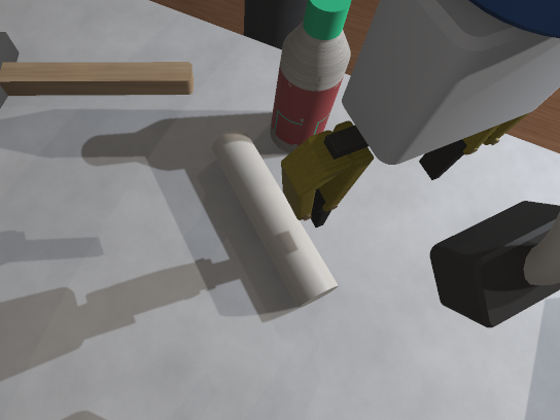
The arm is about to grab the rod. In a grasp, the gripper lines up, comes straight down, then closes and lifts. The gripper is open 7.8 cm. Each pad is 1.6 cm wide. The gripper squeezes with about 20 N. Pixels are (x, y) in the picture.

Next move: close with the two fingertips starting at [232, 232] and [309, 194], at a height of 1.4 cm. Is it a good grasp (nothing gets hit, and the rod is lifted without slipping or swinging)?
Yes
